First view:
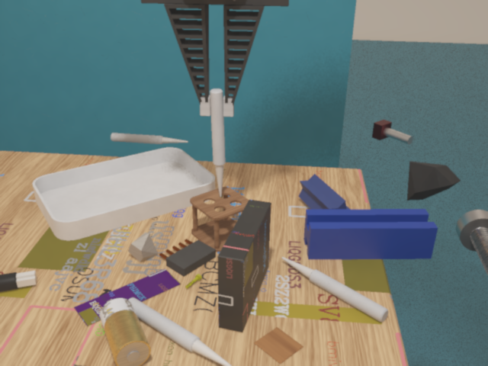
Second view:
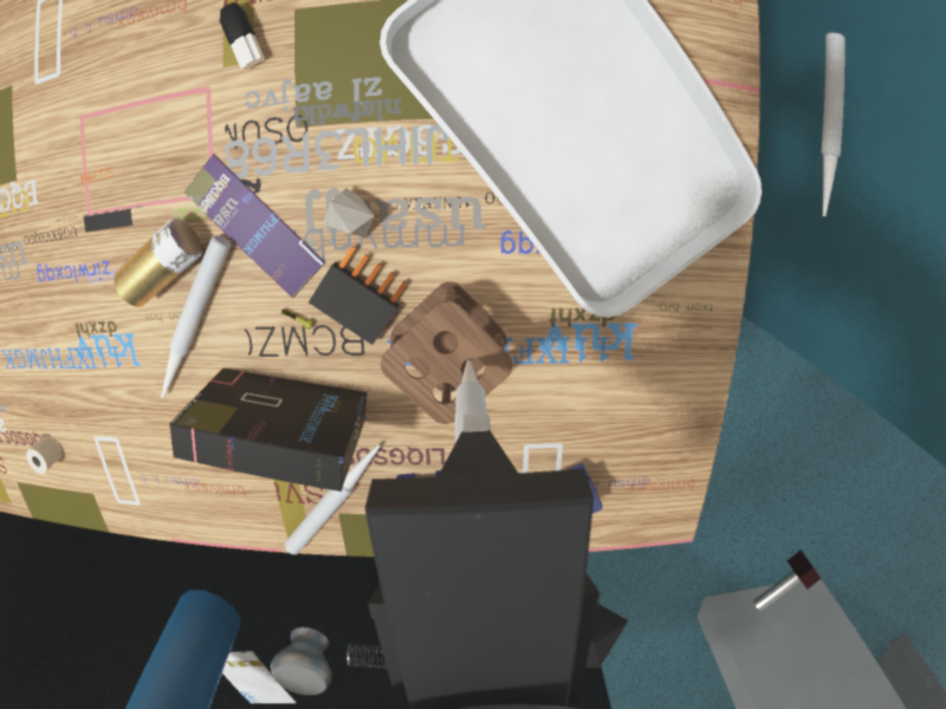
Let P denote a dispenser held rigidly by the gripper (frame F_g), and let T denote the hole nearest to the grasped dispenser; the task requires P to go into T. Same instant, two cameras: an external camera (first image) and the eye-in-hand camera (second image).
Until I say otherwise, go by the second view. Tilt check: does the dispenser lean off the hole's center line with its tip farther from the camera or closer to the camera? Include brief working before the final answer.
If it were straight, the dispenser would be seen about 22° from end-on
It's seen about 21° from end-on
Its rear end leans 22 - 21 = 1° closer to the camera, so its tip points farther from the camera
=> farther
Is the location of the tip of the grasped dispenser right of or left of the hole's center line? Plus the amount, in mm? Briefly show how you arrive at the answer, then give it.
Tip at (468, 361), hole at (472, 369)
Gap along the axis ≈ 0.2 mm
Pushed straight in, it lands at (468, 361)
Its miss has a component of 3.8 px left
Scale that way ≈ 2.13 px/mm
Offset = 3.8 / 2.13 = 1.8 mm
=> left, 1.8 mm
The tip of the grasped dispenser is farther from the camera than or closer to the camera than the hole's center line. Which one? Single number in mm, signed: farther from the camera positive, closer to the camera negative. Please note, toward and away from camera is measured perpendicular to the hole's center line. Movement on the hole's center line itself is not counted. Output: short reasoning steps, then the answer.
The second view: tip at (468, 361), hole at (472, 369)
The first view: tip at (220, 196), hole at (224, 195)
Let g be the gap along the axis, d the offset away from the second view's camera, and s the offset to the right in the second view
s ≈ -1.8 mm
In the second view it looks -3.6 mm out along the axis: 0.39 g + 0.92 d + 0.01 s = -3.6
In the first view it looks -0.5 mm out along the axis: 0.87 g - 0.05 d + 0.48 s = -0.5
Solving: g = 0.2 mm, d = -4.0 mm
=> -4.0
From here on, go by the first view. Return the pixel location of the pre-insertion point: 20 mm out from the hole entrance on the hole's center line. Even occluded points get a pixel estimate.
(224, 178)
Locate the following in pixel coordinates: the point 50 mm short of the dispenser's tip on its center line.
(218, 150)
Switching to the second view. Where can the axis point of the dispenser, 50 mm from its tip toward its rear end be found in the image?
(470, 408)
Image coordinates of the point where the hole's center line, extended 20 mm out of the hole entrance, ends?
(473, 387)
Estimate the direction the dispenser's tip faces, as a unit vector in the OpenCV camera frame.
[-0.02, -0.34, 0.94]
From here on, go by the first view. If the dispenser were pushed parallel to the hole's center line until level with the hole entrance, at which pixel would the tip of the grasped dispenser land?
(220, 196)
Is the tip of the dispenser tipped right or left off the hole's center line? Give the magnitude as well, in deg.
right, 2°
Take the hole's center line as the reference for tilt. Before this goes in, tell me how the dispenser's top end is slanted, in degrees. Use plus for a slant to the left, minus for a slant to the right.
+2°
